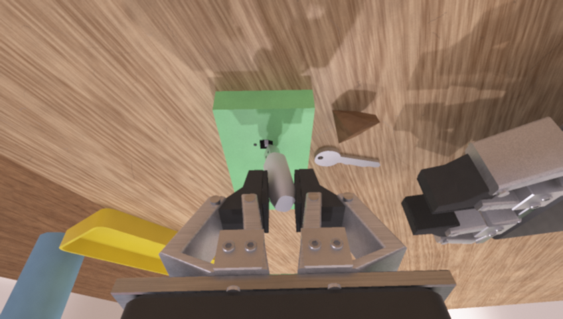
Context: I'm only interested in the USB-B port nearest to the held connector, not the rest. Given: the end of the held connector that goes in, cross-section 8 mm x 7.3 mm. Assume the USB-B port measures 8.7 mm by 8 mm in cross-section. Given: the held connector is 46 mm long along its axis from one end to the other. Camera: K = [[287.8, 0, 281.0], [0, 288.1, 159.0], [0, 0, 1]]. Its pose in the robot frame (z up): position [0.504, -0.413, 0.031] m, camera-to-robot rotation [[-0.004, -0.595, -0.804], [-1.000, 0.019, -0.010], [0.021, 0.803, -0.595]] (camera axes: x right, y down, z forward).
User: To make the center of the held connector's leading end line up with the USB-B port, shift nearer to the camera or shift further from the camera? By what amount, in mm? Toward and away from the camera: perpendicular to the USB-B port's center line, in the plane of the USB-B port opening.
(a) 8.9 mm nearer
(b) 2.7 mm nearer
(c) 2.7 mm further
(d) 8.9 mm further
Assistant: b

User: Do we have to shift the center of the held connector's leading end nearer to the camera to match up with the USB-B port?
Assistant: yes

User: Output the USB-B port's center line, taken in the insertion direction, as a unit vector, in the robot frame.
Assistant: [0.00, 0.00, -1.00]

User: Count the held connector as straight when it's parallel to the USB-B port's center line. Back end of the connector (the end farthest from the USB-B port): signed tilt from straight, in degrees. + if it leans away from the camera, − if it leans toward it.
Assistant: -17°

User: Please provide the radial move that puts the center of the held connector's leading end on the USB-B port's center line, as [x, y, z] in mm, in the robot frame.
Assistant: [2.8, 3.0, 0.0]

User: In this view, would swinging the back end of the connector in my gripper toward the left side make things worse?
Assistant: No

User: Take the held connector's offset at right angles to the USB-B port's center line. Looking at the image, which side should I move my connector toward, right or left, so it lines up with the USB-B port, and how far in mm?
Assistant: Left, 3.1 mm

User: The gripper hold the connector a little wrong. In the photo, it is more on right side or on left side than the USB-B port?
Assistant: Right side

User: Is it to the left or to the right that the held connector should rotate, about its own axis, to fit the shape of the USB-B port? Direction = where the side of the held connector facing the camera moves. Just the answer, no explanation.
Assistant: left

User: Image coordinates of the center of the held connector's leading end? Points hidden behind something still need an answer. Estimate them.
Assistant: [271, 150]

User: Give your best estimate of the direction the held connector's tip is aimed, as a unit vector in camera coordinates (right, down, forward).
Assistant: [-0.17, -0.58, 0.79]

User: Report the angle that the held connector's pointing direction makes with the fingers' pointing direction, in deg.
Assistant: 9°

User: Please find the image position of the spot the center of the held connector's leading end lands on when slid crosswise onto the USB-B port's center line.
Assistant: [266, 147]

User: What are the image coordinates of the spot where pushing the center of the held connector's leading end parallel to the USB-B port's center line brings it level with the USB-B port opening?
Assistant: [271, 147]
